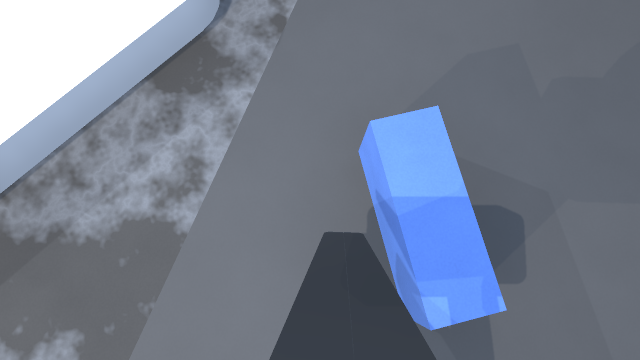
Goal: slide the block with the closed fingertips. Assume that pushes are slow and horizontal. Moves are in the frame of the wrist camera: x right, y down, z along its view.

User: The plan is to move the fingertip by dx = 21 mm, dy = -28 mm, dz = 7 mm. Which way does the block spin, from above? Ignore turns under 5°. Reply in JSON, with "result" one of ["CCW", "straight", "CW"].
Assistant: {"result": "CW"}

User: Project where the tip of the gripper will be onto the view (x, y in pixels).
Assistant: [396, 159]

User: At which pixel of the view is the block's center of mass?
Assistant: [420, 217]

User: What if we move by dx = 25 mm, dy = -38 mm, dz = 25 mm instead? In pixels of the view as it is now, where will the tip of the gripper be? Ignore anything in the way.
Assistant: [398, 137]

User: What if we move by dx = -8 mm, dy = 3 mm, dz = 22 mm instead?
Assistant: [320, 236]

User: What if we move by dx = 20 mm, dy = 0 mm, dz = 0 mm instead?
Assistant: [398, 236]

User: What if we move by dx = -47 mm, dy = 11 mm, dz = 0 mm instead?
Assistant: [210, 268]

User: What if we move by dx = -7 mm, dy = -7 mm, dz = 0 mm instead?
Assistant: [323, 215]

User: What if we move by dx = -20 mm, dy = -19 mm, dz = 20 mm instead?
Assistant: [289, 182]
